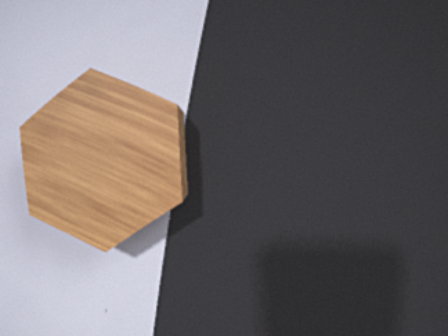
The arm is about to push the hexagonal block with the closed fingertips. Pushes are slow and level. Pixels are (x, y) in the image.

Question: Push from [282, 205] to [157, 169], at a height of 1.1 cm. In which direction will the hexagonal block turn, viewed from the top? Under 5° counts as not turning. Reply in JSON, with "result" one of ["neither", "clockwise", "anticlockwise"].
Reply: {"result": "neither"}
